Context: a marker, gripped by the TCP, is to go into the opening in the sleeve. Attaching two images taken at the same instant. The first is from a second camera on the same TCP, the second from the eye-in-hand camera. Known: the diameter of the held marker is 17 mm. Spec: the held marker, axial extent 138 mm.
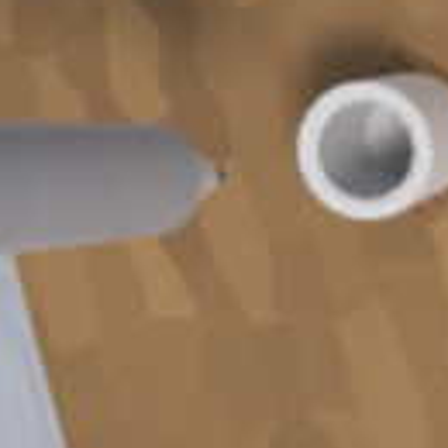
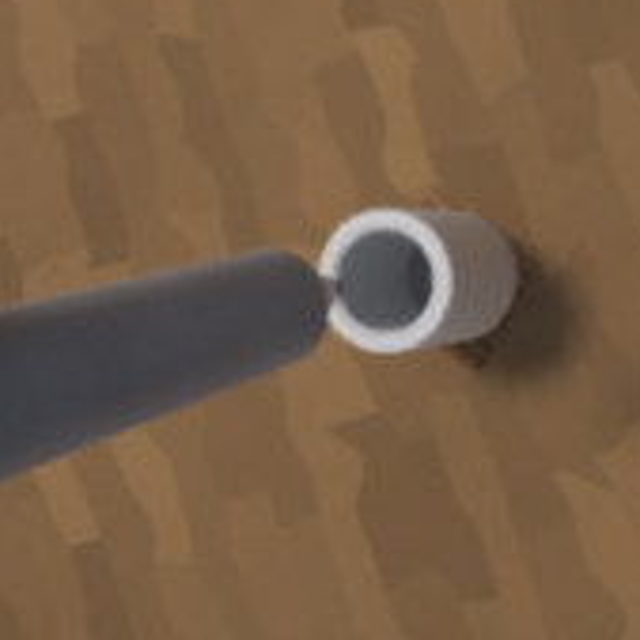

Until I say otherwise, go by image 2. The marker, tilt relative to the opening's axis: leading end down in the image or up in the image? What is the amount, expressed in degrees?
Up, 4°

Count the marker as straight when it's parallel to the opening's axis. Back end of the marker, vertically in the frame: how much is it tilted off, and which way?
4°, down

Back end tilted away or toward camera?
toward

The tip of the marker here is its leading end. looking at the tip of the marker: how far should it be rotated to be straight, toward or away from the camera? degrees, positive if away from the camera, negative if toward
-2°

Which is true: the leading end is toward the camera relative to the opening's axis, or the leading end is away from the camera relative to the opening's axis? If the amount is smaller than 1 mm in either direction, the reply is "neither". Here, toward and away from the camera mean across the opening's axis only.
Toward

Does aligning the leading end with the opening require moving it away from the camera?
Yes
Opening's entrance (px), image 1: [363, 150]
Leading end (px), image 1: [220, 175]
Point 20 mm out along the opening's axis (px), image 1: [334, 160]
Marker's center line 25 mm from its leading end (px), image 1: [158, 178]
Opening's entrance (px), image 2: [383, 281]
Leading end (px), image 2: [337, 287]
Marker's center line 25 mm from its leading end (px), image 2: [279, 305]
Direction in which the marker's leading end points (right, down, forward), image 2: [0.35, -0.05, 0.93]
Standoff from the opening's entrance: 49.8 mm
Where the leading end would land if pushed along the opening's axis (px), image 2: [441, 279]
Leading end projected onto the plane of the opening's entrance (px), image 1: [307, 150]

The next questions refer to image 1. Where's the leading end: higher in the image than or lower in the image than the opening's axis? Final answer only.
Higher

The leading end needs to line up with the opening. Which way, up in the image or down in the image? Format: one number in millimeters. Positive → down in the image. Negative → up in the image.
3.1
